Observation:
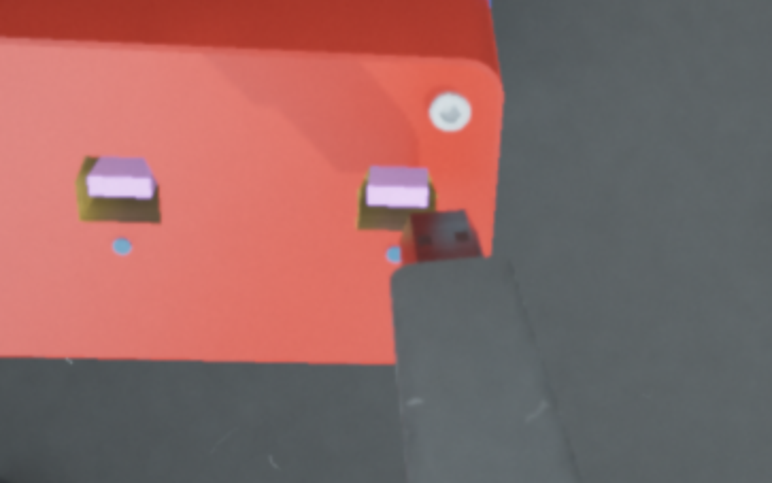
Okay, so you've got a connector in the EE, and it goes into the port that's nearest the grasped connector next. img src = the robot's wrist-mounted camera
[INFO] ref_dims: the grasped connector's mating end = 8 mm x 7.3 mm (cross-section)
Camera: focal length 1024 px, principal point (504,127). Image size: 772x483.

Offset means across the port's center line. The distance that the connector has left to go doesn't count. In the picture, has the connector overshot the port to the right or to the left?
It has overshot to the right.
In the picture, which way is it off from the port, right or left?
right
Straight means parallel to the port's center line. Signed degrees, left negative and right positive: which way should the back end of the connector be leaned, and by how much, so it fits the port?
-6°
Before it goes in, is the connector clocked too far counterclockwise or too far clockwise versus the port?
counterclockwise
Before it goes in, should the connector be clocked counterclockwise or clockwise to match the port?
clockwise
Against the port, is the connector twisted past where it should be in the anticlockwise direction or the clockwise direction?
anticlockwise
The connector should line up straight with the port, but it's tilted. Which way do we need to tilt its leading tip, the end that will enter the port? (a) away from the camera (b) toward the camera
b
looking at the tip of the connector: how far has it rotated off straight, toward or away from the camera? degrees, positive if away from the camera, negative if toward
+2°
